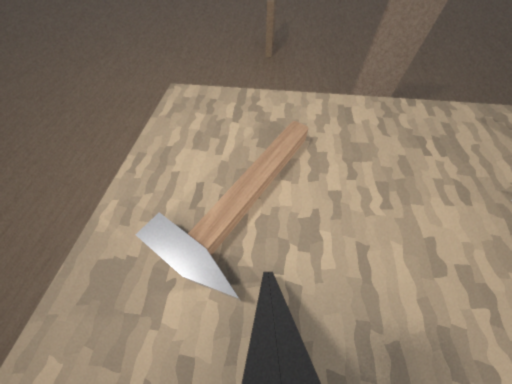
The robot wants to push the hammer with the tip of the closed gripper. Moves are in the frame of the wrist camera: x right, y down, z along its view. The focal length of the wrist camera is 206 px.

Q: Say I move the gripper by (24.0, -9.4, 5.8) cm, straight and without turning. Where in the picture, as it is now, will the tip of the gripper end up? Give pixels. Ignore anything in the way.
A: (478, 173)

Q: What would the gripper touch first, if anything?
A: Nothing

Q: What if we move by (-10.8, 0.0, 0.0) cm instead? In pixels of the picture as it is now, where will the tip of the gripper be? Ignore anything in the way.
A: (139, 278)

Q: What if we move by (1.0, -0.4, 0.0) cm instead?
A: (279, 274)

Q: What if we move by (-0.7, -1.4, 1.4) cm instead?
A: (259, 256)
